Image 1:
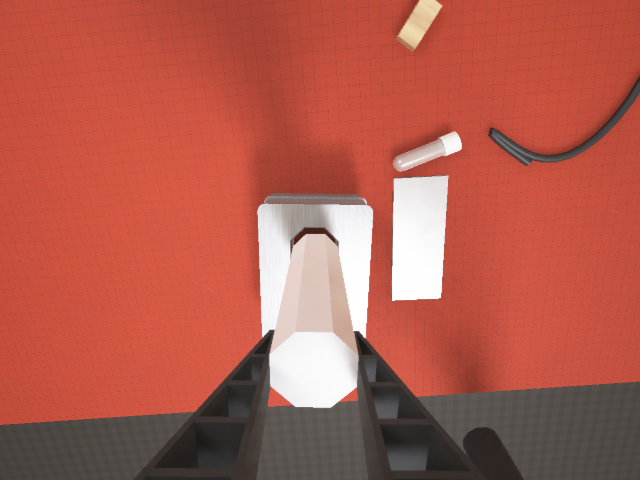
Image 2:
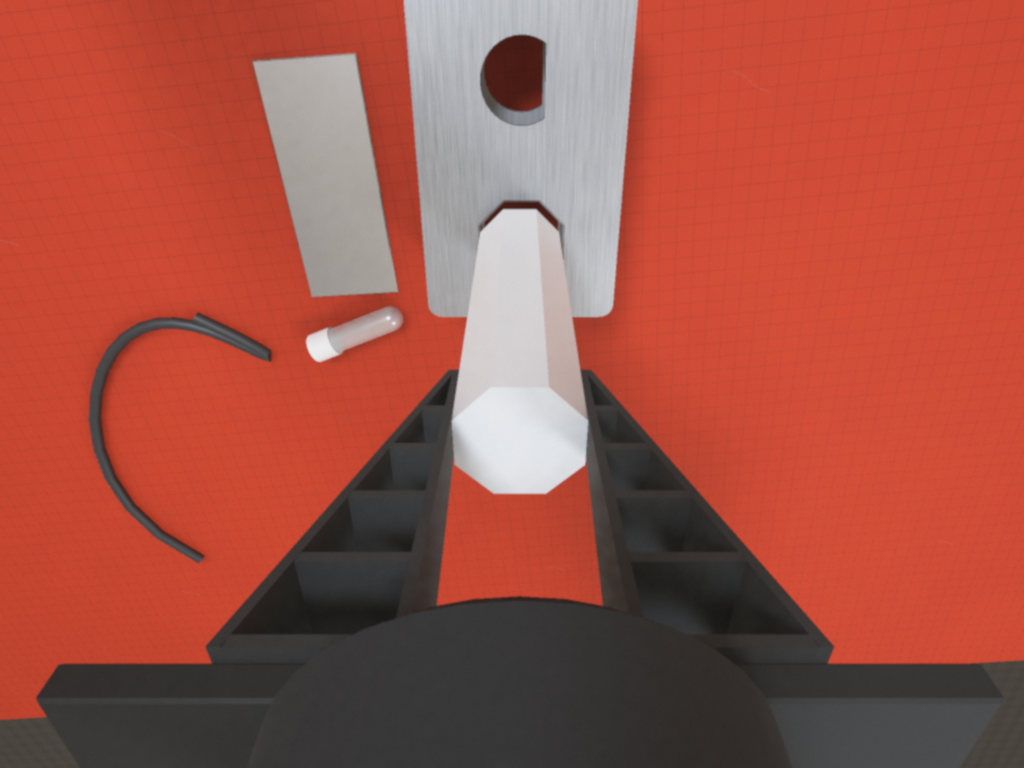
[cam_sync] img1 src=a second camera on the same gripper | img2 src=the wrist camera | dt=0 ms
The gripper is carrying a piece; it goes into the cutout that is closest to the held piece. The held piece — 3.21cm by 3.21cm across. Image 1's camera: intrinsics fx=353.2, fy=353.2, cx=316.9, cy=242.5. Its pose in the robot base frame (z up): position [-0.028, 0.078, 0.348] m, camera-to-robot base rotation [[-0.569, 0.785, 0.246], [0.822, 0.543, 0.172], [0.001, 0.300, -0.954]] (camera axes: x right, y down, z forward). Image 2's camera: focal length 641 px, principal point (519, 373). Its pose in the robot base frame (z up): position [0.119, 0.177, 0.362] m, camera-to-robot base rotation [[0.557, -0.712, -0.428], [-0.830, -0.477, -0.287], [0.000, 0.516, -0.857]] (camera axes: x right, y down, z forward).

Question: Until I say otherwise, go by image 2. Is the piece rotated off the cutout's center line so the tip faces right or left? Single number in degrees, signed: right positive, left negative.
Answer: 0.0
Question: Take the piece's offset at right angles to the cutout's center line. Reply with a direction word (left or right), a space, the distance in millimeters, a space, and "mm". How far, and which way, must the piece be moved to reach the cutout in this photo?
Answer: right 1 mm
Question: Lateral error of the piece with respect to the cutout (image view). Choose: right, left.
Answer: Left
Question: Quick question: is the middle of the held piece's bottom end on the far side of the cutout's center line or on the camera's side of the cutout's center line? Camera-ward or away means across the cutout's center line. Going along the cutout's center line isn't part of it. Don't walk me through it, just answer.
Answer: camera's side
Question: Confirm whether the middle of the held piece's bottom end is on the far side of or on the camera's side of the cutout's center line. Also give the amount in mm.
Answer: 1 mm to the camera's side
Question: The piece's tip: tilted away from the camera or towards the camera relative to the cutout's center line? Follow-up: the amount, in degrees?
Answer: 0.7 degrees towards
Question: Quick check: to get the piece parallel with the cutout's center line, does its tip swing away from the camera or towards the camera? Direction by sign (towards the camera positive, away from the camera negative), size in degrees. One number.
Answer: -0.7
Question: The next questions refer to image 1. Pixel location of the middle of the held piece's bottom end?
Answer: (315, 255)
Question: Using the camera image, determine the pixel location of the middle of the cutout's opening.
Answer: (314, 250)
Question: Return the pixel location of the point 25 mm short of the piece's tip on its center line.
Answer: (315, 267)
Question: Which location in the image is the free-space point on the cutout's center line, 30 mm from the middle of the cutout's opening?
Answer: (314, 265)
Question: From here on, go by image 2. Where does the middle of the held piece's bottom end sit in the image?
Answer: (519, 247)
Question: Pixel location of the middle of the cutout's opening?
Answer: (521, 242)
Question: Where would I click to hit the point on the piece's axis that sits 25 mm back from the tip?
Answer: (519, 271)
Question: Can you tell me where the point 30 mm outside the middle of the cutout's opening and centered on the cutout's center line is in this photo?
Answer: (521, 269)
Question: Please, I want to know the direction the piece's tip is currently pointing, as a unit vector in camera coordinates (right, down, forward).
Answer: [0.00, -0.53, 0.85]
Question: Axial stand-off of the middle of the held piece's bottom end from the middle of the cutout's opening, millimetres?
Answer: 8 mm
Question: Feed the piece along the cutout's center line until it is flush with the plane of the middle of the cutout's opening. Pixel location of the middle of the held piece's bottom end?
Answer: (519, 241)
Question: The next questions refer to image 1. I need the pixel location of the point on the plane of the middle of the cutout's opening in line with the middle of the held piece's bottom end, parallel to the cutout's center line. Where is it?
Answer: (315, 251)
